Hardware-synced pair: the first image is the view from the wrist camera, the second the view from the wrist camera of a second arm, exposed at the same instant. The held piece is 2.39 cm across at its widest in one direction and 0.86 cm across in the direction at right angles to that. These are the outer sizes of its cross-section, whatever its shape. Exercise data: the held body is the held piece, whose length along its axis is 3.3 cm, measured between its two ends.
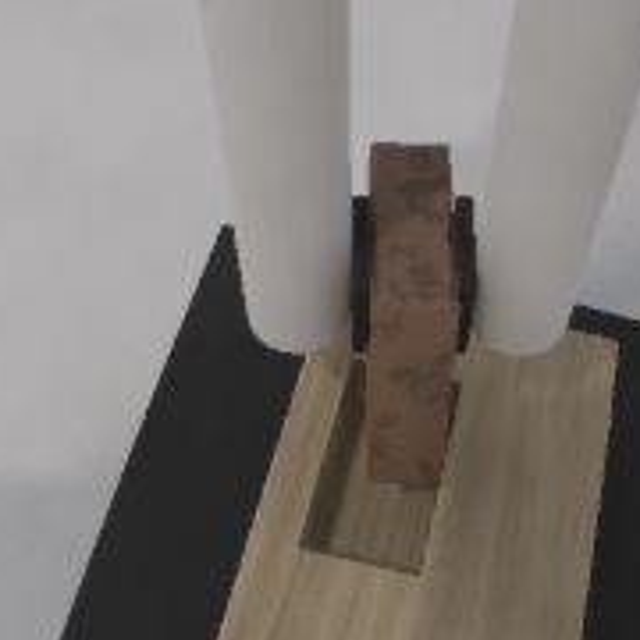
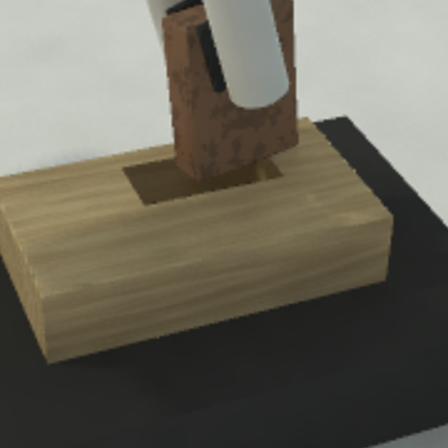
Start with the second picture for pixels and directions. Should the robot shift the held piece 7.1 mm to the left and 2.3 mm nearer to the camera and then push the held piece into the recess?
Not yet. Swing the held piece's upper end 5° to the right and 4° nearer to the camera, pivoting on its lower end. Roll it 12° clockwise, as seen from its upper end. Then make that move, and slide it straight in.

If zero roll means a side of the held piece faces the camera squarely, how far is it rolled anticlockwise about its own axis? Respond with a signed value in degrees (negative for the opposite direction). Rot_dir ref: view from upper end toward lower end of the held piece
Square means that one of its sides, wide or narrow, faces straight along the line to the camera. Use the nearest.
32
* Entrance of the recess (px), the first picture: (384, 460)
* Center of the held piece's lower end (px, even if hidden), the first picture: (402, 404)
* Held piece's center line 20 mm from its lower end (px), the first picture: (408, 296)
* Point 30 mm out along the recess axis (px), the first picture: (419, 288)
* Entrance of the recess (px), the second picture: (202, 172)
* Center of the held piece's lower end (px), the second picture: (238, 158)
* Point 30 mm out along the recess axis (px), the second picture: (203, 36)
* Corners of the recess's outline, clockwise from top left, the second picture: (121, 167), (256, 140), (284, 176), (144, 206)
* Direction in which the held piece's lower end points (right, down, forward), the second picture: [0.06, 0.82, 0.57]
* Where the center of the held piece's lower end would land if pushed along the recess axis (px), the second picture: (237, 166)
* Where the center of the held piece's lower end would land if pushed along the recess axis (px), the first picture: (400, 414)

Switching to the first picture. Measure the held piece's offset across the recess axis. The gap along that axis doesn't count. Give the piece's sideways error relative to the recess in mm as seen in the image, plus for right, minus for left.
+0.8 mm
